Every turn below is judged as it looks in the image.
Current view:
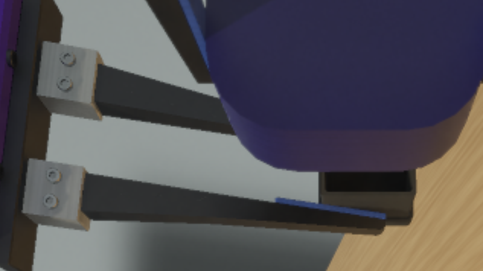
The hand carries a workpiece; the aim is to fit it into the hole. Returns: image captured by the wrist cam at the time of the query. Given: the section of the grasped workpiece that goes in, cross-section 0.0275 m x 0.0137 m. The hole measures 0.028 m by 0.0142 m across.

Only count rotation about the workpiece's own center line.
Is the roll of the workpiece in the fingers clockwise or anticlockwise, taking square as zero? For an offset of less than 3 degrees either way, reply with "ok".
ok
